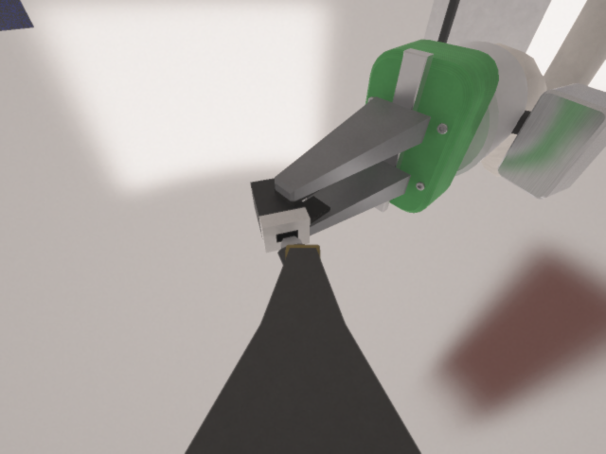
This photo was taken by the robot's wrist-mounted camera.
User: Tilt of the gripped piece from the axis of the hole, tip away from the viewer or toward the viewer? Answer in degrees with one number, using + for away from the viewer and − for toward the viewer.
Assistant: 0
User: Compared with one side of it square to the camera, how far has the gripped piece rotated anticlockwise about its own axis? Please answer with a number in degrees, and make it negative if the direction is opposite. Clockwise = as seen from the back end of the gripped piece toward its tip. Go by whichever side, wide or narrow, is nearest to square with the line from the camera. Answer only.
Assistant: -10
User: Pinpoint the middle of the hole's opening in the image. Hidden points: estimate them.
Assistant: [287, 236]
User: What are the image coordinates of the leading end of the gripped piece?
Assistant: [289, 239]
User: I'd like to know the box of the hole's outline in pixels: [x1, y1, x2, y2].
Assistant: [275, 229, 298, 242]
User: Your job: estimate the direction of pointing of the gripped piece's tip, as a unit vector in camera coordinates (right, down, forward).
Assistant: [-0.27, -0.69, 0.66]
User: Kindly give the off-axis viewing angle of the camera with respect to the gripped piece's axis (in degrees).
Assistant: 50°
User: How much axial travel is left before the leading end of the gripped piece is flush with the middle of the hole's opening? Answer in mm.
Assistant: 2 mm
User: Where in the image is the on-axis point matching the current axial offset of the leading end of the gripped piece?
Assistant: [288, 239]
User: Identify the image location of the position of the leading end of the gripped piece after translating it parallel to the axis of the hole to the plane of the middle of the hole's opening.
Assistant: [287, 236]
